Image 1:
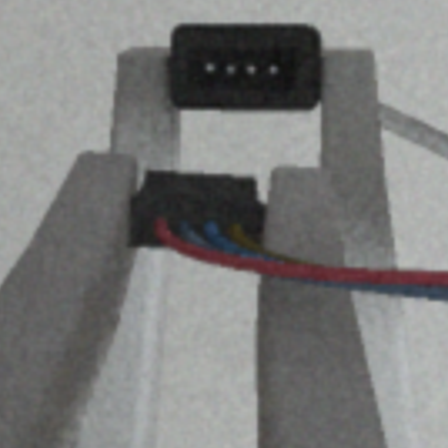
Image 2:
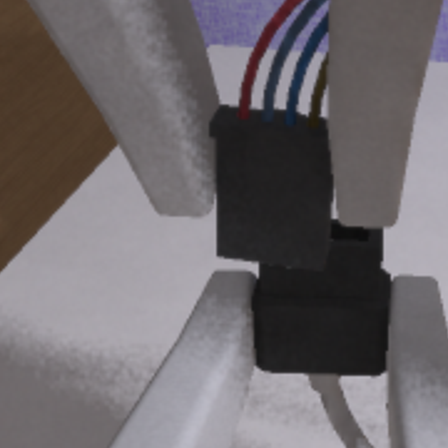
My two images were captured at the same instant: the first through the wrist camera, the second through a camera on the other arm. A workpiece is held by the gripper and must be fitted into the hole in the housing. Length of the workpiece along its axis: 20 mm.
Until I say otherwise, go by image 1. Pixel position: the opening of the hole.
(240, 68)
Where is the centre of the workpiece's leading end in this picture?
(200, 192)
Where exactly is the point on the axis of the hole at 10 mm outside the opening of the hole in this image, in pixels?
(235, 70)
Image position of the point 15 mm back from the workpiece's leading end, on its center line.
(198, 216)
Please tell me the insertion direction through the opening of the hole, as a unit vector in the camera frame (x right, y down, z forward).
[0.06, -0.11, 0.99]
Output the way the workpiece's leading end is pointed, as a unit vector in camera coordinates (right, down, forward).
[-0.02, -0.20, 0.98]
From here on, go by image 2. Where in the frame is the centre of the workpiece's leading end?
(273, 255)
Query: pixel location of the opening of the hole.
(321, 231)
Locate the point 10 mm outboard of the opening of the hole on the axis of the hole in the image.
(320, 173)
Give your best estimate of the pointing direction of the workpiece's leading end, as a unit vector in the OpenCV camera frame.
[-0.08, 0.81, 0.58]
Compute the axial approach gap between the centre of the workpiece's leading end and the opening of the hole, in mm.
4
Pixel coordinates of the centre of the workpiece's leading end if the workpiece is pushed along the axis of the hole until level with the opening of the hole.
(274, 282)
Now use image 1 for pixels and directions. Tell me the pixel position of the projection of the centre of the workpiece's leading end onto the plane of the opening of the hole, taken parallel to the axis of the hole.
(203, 188)
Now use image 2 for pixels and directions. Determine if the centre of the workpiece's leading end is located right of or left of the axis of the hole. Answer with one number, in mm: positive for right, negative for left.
-7
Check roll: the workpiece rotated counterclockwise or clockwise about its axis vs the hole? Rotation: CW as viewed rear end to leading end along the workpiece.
clockwise
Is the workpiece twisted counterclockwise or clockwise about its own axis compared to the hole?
clockwise
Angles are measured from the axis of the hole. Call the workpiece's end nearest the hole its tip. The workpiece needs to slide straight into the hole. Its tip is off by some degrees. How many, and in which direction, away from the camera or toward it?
5.6 degrees, away from the camera.
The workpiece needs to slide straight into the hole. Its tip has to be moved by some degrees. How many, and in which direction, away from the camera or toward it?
5.6 degrees, toward the camera.
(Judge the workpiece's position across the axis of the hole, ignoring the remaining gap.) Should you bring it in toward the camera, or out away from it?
Out away from it
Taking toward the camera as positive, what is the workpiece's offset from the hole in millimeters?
16 mm
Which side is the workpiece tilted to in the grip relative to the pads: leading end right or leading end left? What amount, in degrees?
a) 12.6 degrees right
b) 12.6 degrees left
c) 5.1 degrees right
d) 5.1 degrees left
d
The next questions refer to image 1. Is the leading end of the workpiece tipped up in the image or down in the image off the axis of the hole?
up
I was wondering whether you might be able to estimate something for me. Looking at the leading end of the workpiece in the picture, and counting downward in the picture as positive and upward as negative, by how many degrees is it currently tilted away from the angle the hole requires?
-5.0°
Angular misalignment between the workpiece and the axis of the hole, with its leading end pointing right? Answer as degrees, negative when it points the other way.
-5.0
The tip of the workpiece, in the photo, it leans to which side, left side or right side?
left
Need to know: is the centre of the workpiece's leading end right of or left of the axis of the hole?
left
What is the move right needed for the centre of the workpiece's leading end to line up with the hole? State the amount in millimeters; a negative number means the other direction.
5
